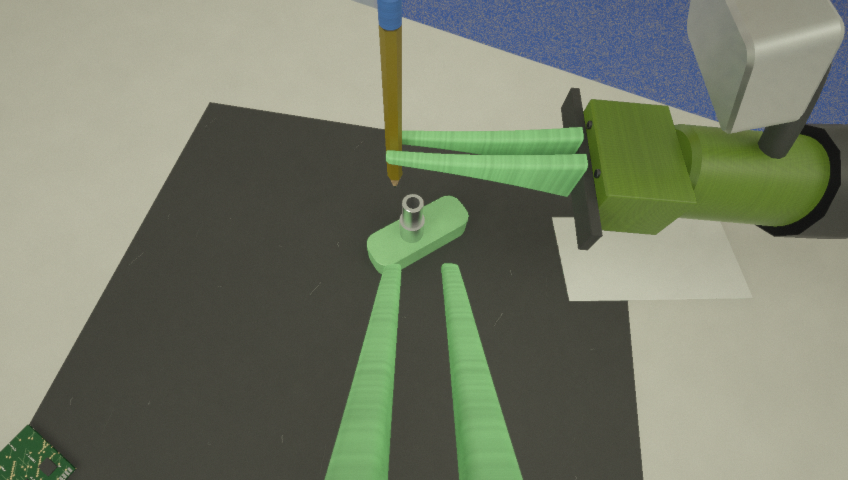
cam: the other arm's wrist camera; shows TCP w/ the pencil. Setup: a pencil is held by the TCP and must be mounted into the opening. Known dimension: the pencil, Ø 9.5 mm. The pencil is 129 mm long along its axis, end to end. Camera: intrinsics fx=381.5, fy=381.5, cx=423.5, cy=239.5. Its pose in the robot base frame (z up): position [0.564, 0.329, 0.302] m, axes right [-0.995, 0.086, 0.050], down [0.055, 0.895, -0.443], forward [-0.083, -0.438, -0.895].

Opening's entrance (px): [413, 202]
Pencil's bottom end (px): [395, 187]
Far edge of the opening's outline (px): [412, 196]
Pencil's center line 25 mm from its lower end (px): [394, 164]
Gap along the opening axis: 17.5 mm
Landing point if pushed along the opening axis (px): [395, 201]
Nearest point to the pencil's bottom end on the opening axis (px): [413, 189]
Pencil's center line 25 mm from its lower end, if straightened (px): [394, 164]

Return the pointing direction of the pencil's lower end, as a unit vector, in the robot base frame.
[0.00, 0.00, -1.00]

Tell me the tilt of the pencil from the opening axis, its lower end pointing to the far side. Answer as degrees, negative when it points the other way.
0

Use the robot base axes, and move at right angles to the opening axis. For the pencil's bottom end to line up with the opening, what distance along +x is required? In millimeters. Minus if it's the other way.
-12.3

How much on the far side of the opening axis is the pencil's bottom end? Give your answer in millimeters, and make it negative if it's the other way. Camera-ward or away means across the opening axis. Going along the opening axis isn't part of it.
1.2

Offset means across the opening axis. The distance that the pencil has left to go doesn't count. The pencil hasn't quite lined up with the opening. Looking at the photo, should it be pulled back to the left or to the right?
It should be pulled back to the right.

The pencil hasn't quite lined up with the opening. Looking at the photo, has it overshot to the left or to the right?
It has overshot to the left.

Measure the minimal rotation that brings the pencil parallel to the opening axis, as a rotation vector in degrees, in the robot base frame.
[0, 0, 0]

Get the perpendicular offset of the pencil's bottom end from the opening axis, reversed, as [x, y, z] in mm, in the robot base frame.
[-12.3, 2.1, 0.0]
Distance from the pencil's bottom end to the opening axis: 12.5 mm
